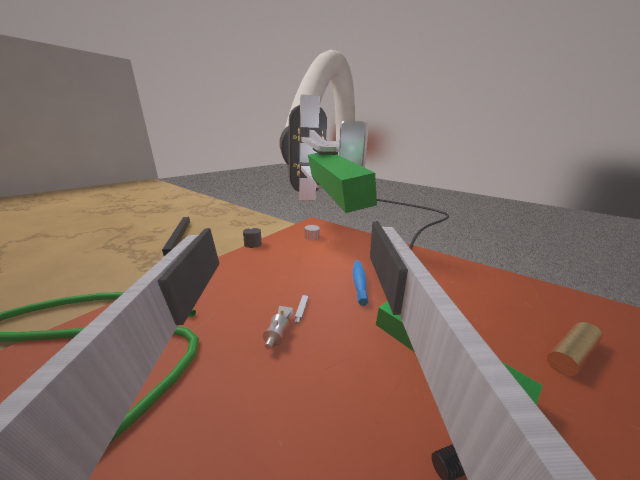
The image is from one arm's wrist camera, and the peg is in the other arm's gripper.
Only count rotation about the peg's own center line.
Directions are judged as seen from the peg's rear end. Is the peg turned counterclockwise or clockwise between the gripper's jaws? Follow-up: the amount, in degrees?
Clockwise, 12.8°
